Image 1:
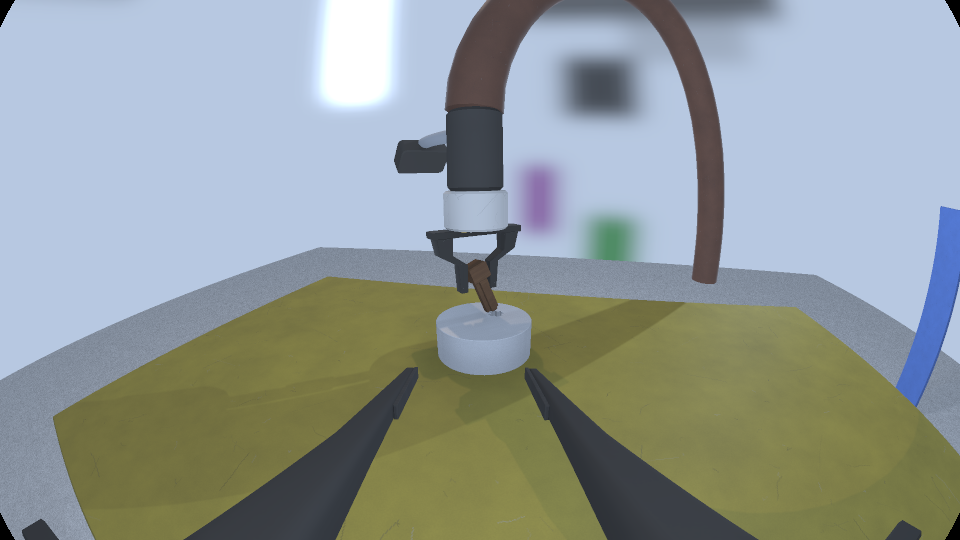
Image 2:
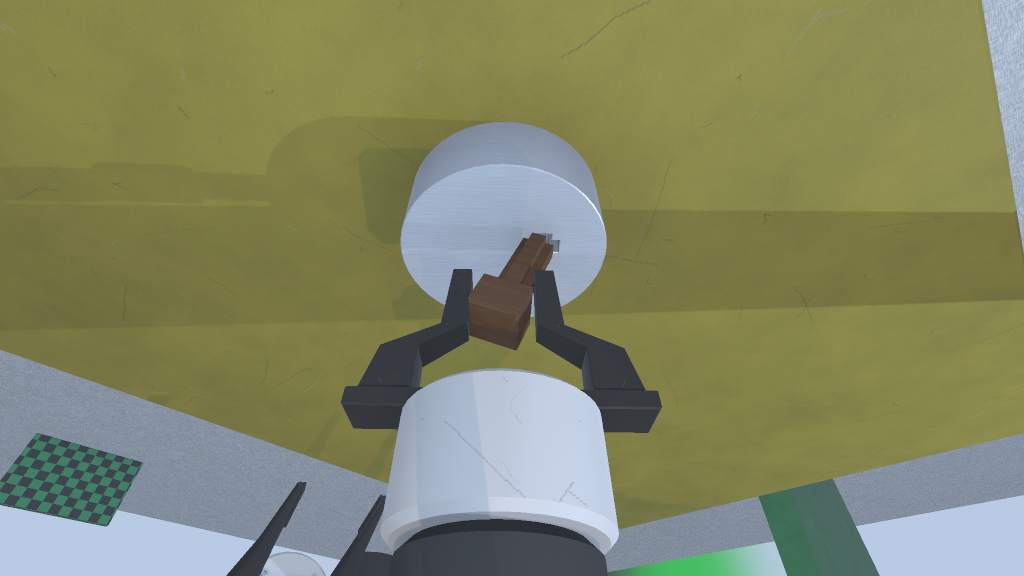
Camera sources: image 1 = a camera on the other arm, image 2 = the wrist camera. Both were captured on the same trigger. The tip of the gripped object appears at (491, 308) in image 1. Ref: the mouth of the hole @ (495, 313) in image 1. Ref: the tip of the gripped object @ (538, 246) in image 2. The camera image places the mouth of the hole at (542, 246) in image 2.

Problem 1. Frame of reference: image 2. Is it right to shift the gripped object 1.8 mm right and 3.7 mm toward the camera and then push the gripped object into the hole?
No. That move goes the wrong way. Swing the gripped object's rear end 21° right and 8° away from the camera, pivoting on its leading end. Shift the gripped object 1.8 mm right and 3.7 mm away from the camera. Then guide it straight in.
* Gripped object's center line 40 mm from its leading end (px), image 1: (476, 272)
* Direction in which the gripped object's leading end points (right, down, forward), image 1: [0.37, 0.86, 0.35]
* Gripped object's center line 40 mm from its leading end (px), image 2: (501, 309)
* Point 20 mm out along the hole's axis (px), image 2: (545, 280)
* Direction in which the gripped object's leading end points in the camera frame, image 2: [0.37, -0.61, 0.70]
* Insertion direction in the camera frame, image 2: [0.01, -0.72, 0.69]
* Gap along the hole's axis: 4.0 mm
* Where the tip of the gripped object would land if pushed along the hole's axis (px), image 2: (538, 239)
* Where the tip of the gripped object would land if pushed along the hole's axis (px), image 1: (491, 312)

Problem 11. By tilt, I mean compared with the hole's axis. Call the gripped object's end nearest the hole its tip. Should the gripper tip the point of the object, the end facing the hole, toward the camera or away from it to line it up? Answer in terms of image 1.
Toward the camera

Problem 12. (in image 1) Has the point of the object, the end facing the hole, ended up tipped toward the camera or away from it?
Away from it

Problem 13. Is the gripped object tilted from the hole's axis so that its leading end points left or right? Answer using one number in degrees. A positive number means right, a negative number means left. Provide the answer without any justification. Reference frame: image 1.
+21

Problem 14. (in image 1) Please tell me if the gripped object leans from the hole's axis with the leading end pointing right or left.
Right
